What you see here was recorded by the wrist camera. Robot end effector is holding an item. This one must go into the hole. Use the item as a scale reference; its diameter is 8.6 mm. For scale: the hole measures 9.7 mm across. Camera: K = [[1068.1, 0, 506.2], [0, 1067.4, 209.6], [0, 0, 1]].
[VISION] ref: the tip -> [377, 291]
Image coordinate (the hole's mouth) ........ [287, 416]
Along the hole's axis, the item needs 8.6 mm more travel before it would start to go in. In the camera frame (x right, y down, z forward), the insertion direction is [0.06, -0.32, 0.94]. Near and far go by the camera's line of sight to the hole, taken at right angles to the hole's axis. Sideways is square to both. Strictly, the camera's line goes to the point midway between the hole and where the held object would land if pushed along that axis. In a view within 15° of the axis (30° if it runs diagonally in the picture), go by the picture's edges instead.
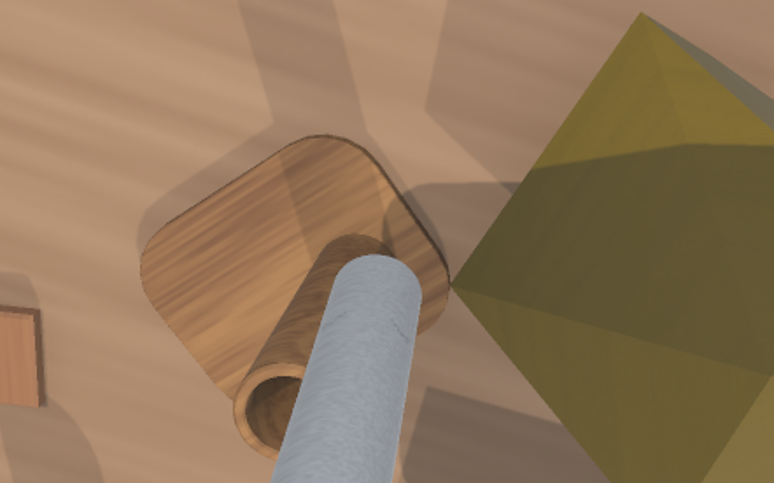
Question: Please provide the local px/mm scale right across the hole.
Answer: 9.1
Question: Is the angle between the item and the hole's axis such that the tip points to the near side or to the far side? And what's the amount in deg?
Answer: near side, 4°
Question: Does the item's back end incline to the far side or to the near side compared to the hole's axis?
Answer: far side
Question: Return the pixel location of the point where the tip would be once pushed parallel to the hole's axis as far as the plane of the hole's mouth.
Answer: [391, 258]
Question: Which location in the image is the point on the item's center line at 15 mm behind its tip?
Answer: [357, 378]
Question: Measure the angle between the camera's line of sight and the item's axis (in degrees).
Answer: 30°
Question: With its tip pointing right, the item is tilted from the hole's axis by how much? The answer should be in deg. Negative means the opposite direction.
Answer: -5
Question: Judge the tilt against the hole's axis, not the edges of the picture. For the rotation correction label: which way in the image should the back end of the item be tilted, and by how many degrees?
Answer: Left, 5°
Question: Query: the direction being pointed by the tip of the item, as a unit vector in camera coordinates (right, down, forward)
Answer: [0.01, -0.42, 0.91]
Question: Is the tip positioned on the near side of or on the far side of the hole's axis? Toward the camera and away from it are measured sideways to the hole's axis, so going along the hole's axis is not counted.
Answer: near side
